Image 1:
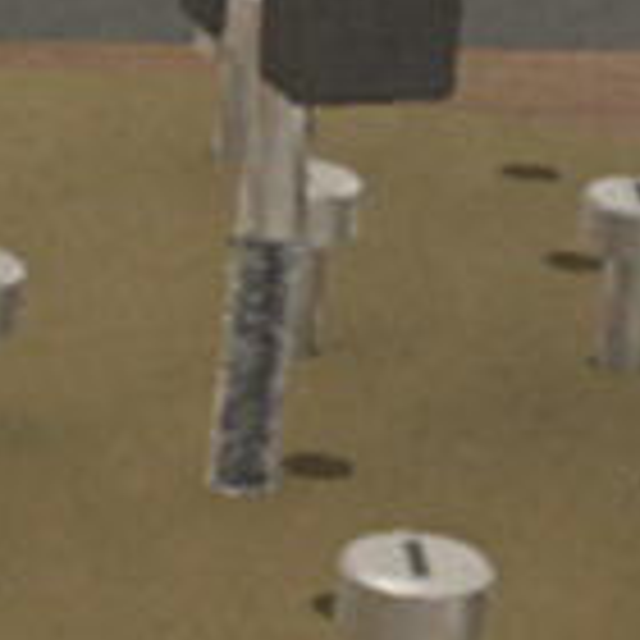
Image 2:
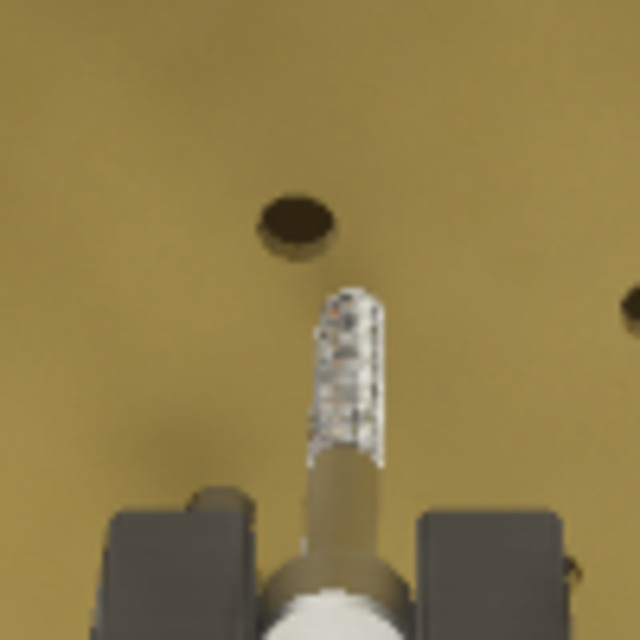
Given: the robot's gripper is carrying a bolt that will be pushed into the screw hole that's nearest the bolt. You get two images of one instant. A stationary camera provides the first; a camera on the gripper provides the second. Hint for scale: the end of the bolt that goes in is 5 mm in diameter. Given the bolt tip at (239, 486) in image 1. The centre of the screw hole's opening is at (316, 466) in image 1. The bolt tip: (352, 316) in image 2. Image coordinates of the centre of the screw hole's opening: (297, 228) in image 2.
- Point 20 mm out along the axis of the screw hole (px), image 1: (340, 212)
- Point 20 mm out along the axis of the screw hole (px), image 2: (283, 390)
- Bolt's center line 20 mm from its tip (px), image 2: (343, 475)
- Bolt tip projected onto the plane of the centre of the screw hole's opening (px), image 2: (352, 314)
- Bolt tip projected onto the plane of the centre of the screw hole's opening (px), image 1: (238, 488)
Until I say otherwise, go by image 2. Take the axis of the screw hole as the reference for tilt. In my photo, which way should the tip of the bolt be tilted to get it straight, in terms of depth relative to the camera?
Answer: Toward the camera
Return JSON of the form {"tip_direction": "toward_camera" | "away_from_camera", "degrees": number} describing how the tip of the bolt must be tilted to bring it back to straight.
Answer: {"tip_direction": "toward_camera", "degrees": 2}
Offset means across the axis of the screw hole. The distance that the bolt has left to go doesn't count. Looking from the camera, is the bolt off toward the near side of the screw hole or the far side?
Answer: Far side
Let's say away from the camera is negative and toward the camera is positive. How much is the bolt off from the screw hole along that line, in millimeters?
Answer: -7.3 mm
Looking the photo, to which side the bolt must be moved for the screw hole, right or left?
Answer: Left
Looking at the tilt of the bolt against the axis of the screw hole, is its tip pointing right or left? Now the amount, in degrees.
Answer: 1 deg right
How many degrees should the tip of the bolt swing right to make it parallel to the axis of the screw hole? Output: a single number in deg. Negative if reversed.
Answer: -1
